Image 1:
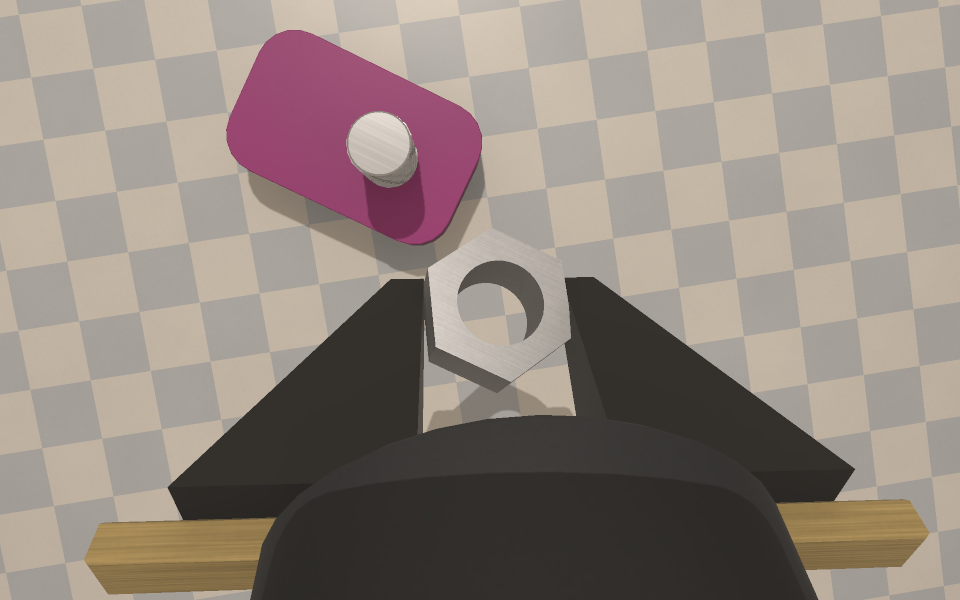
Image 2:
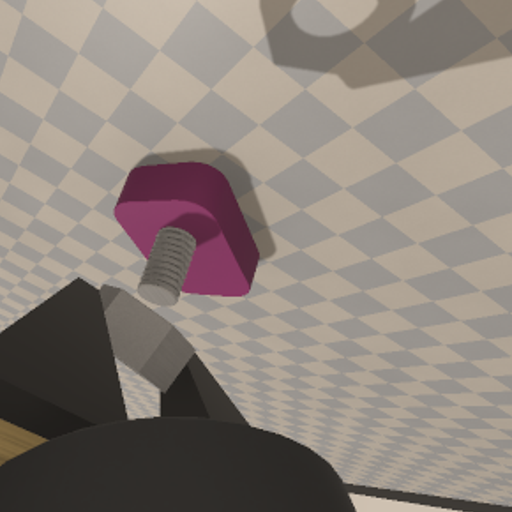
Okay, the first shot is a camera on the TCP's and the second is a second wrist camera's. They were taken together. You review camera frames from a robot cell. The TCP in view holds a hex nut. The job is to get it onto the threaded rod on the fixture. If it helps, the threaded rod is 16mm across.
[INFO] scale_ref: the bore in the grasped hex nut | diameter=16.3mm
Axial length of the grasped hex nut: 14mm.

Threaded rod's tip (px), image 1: [378, 143]
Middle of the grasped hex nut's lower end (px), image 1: [487, 321]
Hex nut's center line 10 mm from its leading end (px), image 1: [497, 307]
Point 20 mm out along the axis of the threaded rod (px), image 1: [367, 126]
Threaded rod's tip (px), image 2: [156, 296]
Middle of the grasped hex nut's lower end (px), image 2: [149, 316]
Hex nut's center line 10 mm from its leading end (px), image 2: [126, 347]
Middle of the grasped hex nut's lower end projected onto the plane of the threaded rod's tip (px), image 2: [178, 232]
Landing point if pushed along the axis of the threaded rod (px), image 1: [482, 311]
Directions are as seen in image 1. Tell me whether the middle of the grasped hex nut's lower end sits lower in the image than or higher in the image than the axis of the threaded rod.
Lower
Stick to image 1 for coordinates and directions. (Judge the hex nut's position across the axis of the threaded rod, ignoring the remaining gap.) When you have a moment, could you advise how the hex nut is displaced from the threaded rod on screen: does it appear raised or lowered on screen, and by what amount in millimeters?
Lowered, 40.0 mm
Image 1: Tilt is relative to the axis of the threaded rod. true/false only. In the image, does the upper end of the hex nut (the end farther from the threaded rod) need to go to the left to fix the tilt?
true
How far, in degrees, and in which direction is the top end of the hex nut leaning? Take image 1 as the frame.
8° to the right
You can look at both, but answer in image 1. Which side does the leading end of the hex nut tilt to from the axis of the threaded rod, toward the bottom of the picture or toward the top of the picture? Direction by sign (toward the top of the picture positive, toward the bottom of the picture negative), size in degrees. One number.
-20
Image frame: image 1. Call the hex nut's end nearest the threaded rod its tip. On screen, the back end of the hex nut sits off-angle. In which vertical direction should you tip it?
Down
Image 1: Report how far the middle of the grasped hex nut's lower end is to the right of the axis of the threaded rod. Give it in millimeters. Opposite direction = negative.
24.7
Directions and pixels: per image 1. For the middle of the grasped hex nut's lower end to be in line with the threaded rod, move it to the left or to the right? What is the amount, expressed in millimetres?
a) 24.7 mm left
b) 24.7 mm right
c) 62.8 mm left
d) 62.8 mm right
a
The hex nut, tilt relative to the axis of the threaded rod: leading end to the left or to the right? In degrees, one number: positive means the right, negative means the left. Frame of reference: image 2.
17
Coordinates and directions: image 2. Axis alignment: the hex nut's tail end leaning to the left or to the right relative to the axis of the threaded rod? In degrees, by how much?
17° left
